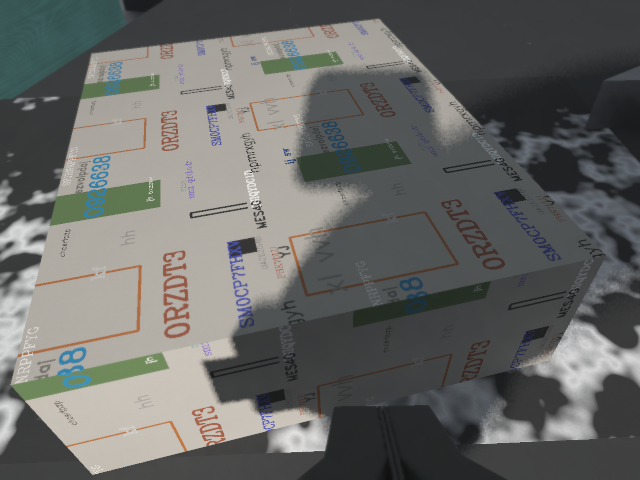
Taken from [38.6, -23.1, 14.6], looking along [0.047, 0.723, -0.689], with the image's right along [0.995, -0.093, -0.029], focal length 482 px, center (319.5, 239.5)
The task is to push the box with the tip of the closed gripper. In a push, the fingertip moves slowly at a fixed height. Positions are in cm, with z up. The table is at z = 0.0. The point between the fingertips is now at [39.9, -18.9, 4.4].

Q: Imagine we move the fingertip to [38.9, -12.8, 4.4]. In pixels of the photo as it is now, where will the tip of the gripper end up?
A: [308, 250]

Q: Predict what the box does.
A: It slides along with almost no turn.

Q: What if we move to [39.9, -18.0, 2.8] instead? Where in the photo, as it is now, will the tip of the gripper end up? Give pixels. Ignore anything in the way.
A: [371, 438]

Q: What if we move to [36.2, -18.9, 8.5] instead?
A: [145, 358]

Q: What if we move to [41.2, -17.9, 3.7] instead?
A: [423, 412]

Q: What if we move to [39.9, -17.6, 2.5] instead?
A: [368, 431]

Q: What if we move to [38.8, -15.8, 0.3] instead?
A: [319, 408]
